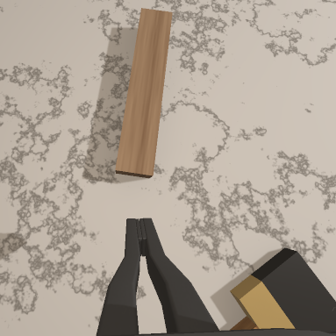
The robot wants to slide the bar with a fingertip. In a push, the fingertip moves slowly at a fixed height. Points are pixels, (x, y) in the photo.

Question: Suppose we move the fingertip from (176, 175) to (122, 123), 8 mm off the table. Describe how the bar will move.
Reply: It slides, and turns clockwise by about 25° (seen from above).
